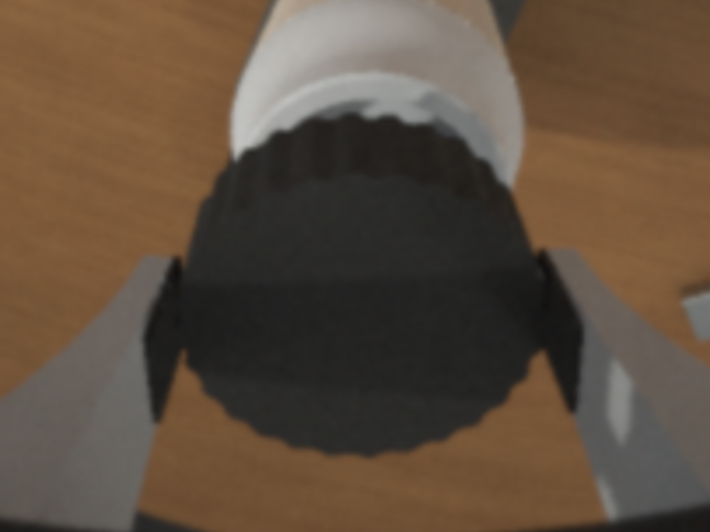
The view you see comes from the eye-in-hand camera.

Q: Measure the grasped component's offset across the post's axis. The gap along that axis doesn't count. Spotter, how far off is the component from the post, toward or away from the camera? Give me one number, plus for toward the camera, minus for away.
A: -2.9 mm

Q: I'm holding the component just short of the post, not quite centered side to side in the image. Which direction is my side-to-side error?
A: Leftward.

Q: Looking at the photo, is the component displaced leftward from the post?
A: Yes

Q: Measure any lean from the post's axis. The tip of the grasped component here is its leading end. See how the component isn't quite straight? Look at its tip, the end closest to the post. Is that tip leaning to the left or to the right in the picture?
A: Left

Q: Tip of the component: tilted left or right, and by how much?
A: Left by 4.3°
